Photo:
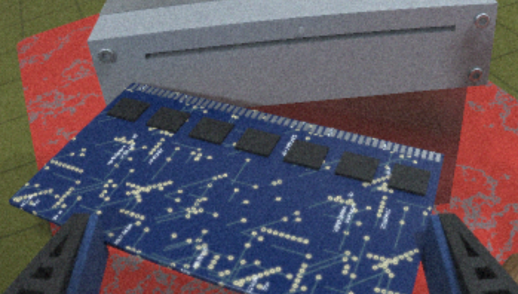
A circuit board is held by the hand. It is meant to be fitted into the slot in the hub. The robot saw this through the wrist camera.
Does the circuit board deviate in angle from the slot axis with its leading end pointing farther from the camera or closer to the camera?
Farther
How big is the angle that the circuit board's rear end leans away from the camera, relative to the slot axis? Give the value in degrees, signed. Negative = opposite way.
-4
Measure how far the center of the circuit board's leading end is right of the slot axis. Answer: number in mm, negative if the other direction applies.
-10.6
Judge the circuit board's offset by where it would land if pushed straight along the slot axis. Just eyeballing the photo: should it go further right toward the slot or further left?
It should go further right.
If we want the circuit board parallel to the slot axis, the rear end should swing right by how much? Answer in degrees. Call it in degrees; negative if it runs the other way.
23
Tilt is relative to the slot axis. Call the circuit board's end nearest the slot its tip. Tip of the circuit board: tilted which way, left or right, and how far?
23° to the right
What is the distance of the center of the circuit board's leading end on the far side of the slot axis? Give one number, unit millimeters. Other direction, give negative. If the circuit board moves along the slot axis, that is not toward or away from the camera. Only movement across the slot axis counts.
12.4
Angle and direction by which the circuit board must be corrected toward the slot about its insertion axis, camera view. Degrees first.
5° counterclockwise
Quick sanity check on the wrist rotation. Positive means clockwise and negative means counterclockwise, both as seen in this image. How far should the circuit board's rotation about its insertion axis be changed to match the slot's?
-5°
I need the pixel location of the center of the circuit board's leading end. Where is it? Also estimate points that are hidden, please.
x=275, y=117
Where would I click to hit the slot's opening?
x=302, y=40
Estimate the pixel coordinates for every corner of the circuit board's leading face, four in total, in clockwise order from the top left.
x=139, y=83, x=435, y=151, x=434, y=156, x=140, y=87
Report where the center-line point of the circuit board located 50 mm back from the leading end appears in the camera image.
x=197, y=234
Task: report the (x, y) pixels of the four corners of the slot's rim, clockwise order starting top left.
x=151, y=53, x=449, y=25, x=449, y=31, x=152, y=59
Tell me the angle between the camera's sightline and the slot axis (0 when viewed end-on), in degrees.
29°
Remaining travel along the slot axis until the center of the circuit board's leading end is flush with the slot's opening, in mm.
21.5 mm
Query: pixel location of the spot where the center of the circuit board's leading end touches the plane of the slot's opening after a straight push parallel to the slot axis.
x=273, y=77
